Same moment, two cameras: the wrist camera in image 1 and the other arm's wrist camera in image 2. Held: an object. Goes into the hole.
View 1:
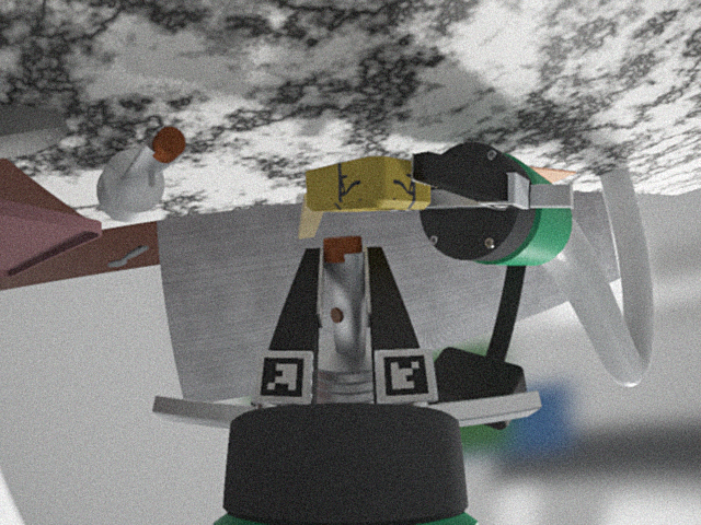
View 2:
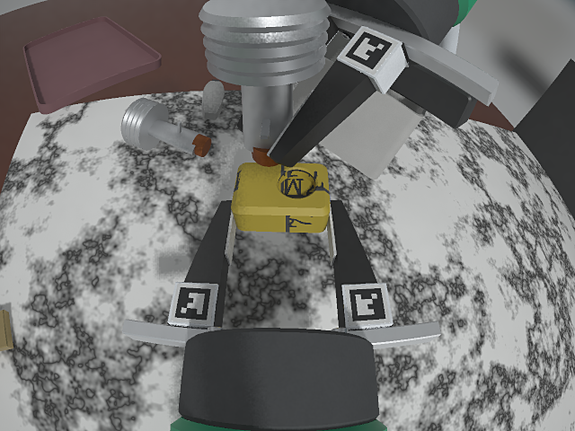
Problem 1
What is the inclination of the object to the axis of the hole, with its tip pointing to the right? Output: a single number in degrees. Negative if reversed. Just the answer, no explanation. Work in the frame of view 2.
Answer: -1.4
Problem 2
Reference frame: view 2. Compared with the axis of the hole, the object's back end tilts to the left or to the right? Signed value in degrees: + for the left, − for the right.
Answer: -1.4
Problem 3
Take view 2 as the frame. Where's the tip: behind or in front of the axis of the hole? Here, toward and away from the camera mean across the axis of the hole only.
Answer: Behind
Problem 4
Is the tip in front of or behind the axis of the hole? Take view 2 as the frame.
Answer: Behind
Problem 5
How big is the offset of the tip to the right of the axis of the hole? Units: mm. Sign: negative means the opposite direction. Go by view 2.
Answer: -11.5
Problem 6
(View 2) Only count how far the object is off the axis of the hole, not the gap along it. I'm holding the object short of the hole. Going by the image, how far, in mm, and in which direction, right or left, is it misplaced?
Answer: 11.5 mm, left
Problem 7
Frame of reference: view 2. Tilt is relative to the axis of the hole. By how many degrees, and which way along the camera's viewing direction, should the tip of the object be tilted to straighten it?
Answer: 2.1° toward the camera
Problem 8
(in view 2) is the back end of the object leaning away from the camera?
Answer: no
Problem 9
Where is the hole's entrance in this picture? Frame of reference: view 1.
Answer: (377, 209)
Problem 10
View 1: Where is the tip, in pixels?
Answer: (342, 237)
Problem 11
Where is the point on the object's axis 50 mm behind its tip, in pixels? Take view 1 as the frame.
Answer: (350, 362)
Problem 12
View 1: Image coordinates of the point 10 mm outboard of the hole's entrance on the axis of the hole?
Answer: (377, 237)
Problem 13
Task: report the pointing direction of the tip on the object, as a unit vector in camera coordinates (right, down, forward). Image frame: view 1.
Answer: [-0.06, -0.99, -0.13]
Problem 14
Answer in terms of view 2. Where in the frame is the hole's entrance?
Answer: (296, 182)
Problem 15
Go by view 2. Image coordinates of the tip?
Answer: (269, 154)
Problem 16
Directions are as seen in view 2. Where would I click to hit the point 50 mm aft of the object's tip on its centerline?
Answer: (265, 43)
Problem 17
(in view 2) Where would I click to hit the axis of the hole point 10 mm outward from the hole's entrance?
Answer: (297, 166)
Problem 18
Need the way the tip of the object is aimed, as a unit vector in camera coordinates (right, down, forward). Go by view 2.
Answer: [-0.02, 0.52, 0.86]
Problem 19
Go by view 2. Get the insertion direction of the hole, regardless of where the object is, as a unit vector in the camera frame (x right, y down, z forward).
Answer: [0.00, 0.55, 0.84]
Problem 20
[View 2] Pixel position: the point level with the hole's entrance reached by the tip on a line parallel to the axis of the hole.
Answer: (270, 170)
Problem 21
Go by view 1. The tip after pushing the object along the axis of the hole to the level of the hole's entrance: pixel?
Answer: (341, 210)
